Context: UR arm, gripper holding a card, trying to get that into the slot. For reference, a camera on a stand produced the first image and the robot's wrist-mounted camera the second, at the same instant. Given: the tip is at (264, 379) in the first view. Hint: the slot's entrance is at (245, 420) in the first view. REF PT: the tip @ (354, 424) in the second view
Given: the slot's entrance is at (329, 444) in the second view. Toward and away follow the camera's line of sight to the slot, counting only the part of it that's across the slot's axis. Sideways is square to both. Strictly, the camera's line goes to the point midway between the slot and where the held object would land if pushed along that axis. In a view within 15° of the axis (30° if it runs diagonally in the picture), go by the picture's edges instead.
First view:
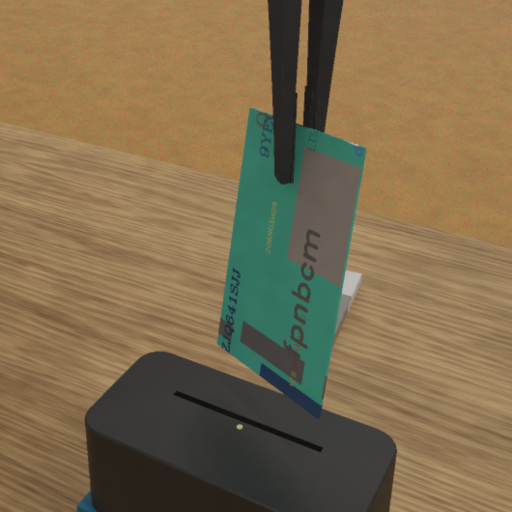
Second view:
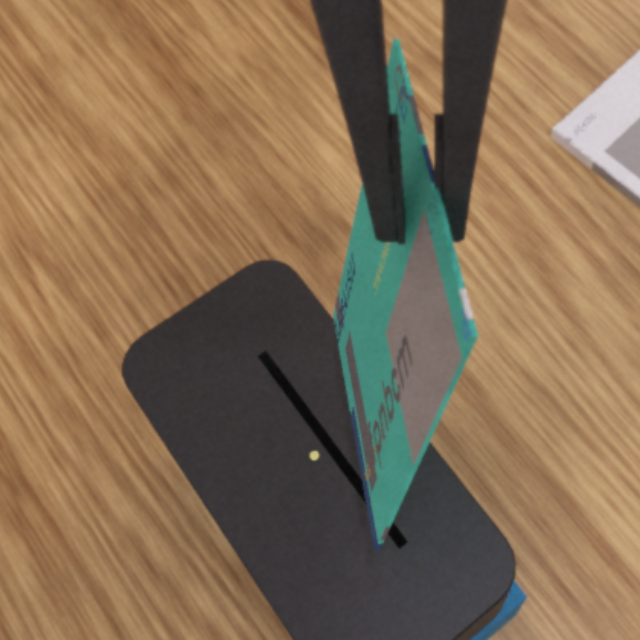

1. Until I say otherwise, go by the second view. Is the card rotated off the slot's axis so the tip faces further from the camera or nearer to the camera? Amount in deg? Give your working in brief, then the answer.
Tip at (354, 424)
50 mm back along its center line: (391, 301)
If it were straight, that would be at (331, 339)
The difference has a component of 19.8 px further from the camera
At about 5.48 px/mm, that's 19.8 / 5.48 = 3.6 mm
Its tail end leans asin(3.6 / 50) = 4° that way, so its tip points nearer to the camera
Final answer: nearer, 4°
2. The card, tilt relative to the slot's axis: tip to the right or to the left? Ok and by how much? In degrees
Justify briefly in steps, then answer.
Tip at (354, 424)
50 mm back along its center line: (391, 301)
If it were straight, that would be at (331, 339)
The difference has a component of 70.4 px to the right
At about 5.93 px/mm, that's 70.4 / 5.93 = 11.9 mm
Its tail end leans asin(11.9 / 50) = 14° that way, so its tip points to the left
Final answer: left, 14°
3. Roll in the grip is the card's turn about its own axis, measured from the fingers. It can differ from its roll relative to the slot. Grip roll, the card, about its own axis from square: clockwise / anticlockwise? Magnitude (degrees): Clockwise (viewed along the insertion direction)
anticlockwise, 13°
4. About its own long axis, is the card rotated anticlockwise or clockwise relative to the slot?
clockwise
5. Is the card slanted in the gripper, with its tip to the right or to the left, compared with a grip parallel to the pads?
left
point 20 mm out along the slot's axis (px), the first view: (246, 373)
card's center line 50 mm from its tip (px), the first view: (286, 236)
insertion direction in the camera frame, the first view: [0.00, 0.90, 0.44]
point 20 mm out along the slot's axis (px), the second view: (319, 419)
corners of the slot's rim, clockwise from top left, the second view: (257, 356), (265, 350), (408, 542), (399, 549)
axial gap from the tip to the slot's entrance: 15.2 mm
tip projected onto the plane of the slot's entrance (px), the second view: (359, 444)
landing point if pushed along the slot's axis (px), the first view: (263, 414)
